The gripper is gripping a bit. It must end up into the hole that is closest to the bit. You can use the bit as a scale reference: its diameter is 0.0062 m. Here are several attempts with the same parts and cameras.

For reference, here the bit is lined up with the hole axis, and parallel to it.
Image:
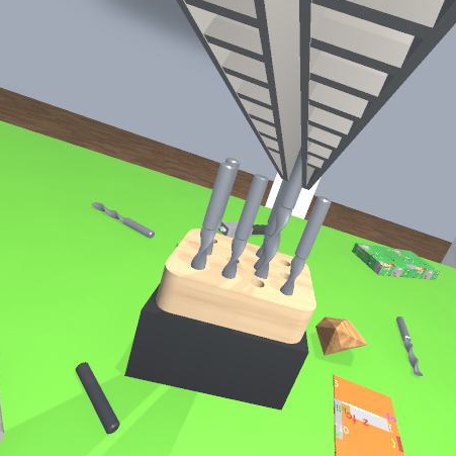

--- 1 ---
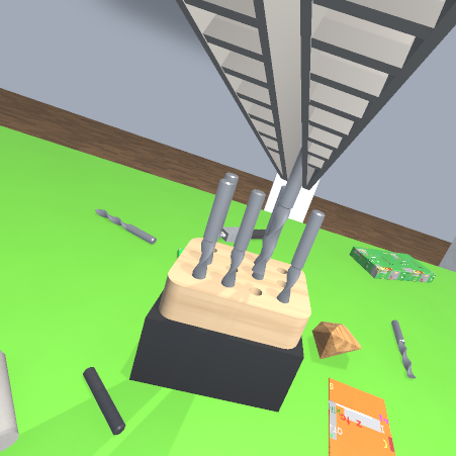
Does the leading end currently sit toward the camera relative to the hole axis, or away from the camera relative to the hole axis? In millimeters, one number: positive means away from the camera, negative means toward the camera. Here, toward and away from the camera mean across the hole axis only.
-2
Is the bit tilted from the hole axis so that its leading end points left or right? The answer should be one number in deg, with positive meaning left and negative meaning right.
2
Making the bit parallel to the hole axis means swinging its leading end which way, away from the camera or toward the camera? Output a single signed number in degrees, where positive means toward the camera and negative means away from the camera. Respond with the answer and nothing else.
3
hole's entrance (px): (255, 291)
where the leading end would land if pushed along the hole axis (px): (250, 292)

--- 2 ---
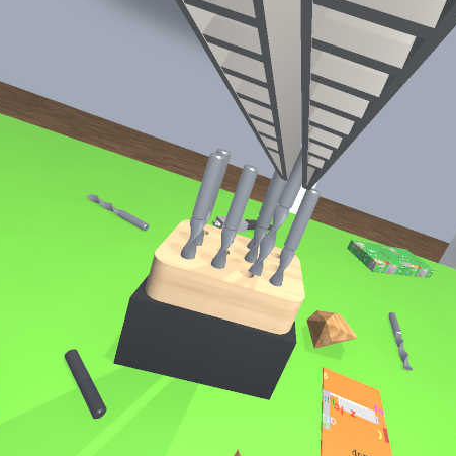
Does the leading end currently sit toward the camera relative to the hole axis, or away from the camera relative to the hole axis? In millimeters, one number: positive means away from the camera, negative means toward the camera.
-1
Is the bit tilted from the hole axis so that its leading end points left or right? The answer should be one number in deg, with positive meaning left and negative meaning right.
2
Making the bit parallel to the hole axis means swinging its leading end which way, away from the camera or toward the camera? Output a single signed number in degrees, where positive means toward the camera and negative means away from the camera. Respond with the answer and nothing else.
1
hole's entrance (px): (247, 273)
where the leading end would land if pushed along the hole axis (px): (252, 277)

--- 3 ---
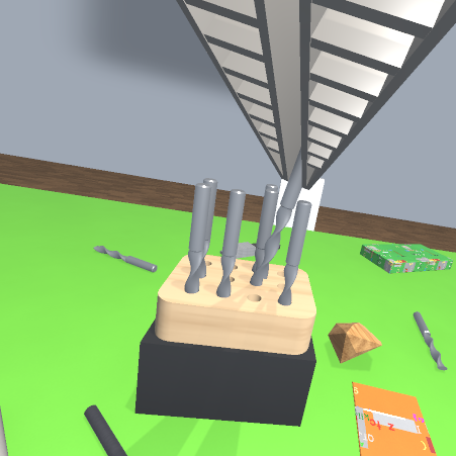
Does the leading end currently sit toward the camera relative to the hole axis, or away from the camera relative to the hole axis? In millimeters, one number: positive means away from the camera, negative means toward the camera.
3
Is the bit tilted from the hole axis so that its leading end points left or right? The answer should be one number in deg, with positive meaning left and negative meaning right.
9
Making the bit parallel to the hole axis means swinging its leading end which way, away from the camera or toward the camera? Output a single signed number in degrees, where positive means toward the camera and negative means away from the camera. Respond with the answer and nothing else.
3
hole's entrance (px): (254, 297)
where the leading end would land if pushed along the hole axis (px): (257, 294)

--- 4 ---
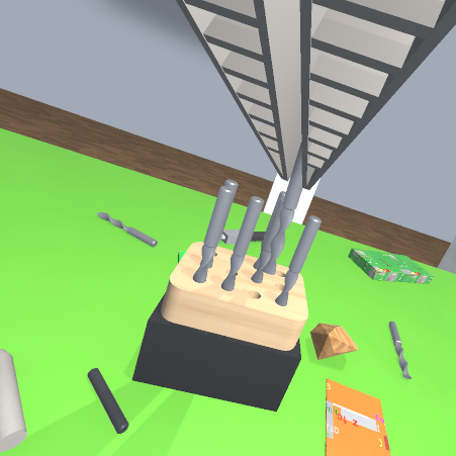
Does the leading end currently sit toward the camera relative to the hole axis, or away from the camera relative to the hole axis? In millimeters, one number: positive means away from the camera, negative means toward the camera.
-2
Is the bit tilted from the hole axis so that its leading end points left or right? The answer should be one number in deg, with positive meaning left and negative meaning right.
-3
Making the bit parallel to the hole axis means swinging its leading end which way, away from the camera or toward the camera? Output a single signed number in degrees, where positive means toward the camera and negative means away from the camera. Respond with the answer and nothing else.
7
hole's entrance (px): (254, 294)
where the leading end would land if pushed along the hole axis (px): (258, 299)

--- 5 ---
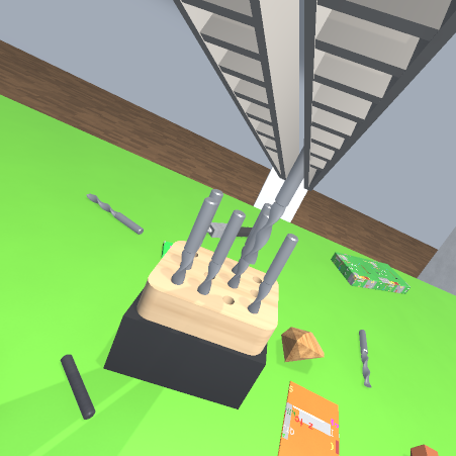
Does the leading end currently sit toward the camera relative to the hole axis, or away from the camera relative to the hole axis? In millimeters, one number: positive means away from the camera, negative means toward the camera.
-4
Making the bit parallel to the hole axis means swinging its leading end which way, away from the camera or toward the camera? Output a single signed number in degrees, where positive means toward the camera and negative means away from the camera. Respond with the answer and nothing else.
8
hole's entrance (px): (228, 300)
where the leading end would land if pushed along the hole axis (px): (226, 305)

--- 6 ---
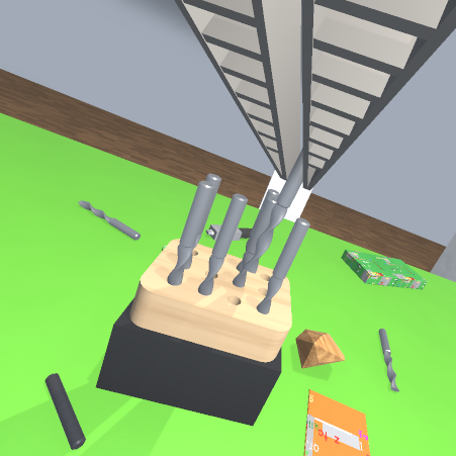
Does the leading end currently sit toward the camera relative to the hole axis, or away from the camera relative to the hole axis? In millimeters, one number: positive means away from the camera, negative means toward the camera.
4
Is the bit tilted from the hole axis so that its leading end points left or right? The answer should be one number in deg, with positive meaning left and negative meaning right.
3
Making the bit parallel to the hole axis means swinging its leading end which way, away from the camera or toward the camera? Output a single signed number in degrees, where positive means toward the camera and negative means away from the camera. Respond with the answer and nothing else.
1
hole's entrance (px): (234, 300)
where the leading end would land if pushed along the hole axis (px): (238, 295)

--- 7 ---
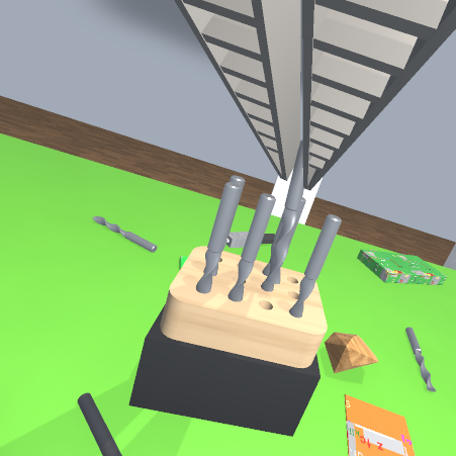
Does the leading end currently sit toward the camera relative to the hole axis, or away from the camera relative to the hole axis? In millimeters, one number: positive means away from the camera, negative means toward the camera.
6
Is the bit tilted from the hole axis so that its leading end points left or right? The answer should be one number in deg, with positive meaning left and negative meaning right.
-6
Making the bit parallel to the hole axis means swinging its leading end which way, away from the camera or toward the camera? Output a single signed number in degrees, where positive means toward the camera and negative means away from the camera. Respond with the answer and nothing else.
-1
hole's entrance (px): (265, 305)
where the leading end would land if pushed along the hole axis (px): (267, 297)
